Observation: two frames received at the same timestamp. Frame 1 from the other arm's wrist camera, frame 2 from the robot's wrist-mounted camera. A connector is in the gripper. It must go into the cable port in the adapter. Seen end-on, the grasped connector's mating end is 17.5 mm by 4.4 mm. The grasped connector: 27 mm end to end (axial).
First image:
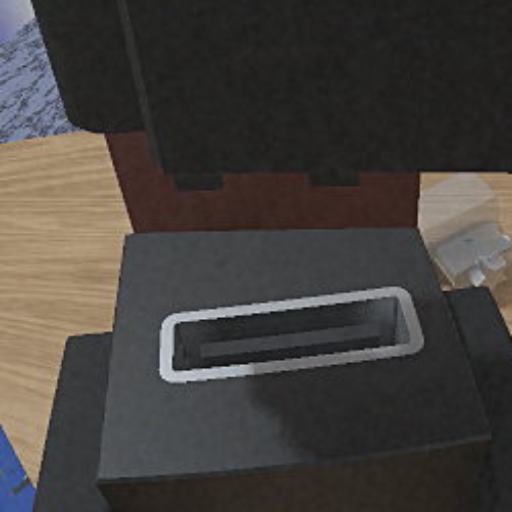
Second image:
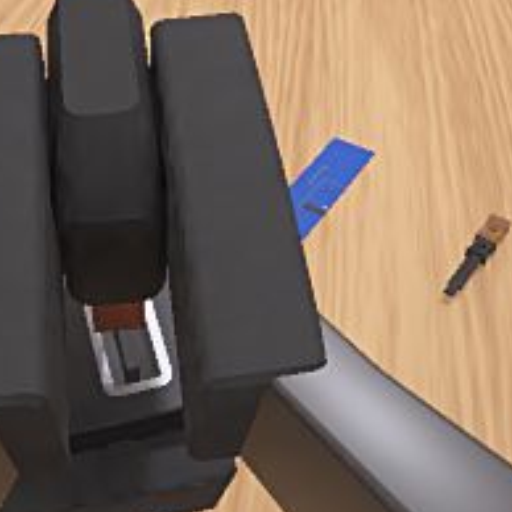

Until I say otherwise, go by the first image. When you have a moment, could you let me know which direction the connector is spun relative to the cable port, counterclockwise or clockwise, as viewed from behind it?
Clockwise
